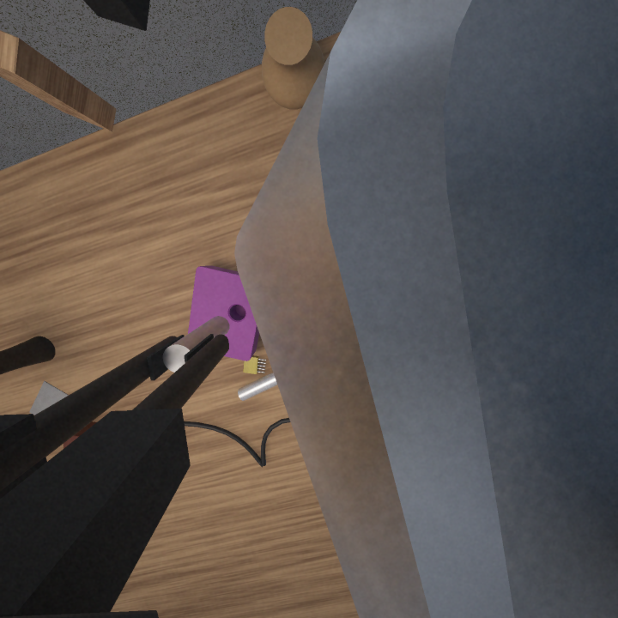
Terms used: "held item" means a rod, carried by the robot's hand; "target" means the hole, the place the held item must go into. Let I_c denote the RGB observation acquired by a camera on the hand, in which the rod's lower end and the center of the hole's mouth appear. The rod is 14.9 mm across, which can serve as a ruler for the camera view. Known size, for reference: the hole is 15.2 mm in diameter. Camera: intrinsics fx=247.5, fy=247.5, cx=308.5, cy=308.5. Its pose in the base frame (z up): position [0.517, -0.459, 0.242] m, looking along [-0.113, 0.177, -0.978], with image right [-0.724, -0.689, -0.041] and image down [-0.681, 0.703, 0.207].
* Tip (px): (219, 326)
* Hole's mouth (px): (237, 313)
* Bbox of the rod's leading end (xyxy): [208, 316, 229, 335]
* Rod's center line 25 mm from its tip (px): (205, 336)
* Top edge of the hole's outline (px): (236, 304)
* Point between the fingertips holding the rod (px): (198, 344)
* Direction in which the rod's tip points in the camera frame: [-0.02, -0.20, 0.98]
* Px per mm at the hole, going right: 1.1
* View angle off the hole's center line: 22°
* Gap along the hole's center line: 51.0 mm
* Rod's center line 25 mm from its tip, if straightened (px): (203, 337)
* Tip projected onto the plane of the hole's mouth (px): (241, 310)

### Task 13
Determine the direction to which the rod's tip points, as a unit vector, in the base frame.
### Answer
[0.04, 0.04, -1.00]

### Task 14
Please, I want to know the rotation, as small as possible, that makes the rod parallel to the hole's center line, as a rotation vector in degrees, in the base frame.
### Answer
[-2, 2, 0]

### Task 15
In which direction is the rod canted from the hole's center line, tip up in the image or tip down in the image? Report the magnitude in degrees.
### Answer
0°

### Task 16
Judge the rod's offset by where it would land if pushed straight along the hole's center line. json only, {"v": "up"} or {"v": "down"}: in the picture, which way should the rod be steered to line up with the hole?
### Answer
{"v": "down"}

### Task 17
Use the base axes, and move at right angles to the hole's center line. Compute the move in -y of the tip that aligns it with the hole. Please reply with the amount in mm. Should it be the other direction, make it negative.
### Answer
-4.1
